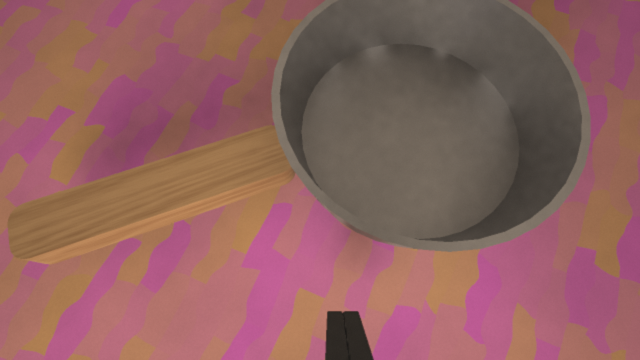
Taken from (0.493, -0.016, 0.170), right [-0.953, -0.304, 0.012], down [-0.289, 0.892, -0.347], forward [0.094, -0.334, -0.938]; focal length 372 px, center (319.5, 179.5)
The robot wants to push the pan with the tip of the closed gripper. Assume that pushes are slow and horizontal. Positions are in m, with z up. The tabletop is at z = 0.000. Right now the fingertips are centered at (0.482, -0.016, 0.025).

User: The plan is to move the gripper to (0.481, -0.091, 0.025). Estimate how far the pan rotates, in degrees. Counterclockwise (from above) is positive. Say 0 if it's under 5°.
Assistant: 0
